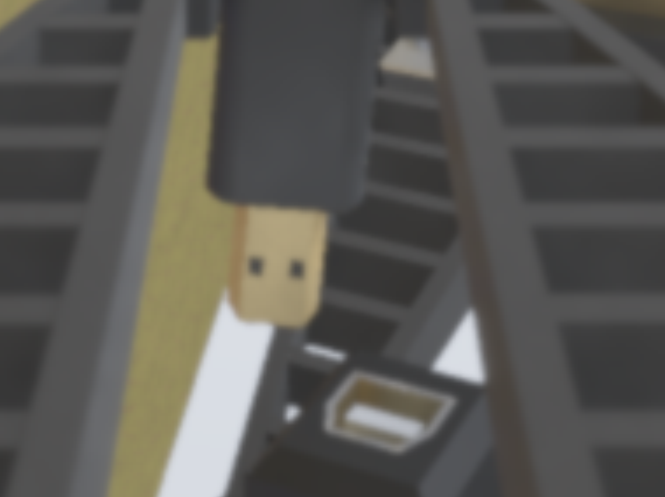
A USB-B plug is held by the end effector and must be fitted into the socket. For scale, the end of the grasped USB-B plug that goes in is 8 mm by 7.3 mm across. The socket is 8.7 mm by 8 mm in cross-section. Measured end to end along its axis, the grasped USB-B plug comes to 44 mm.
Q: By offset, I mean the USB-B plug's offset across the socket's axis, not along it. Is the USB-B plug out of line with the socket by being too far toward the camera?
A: No

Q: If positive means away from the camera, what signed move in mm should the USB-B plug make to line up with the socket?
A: -4 mm

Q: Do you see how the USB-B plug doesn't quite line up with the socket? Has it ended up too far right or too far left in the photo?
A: It's ended up too far left.

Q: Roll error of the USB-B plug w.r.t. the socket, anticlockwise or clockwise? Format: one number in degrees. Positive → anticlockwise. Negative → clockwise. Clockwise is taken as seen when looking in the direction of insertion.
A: +27

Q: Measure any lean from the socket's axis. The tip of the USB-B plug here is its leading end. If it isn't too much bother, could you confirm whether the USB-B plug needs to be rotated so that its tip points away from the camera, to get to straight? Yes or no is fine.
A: No

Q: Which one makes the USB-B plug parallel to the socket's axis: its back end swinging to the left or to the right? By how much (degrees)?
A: left, 5°

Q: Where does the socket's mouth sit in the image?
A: (383, 412)

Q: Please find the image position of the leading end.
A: (271, 302)

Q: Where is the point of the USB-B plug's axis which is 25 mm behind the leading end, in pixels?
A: (297, 41)

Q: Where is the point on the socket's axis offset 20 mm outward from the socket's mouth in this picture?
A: (386, 199)

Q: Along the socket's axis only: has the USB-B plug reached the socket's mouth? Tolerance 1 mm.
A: no

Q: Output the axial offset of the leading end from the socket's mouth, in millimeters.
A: 8 mm

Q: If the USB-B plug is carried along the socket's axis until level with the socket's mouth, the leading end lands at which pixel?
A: (271, 386)
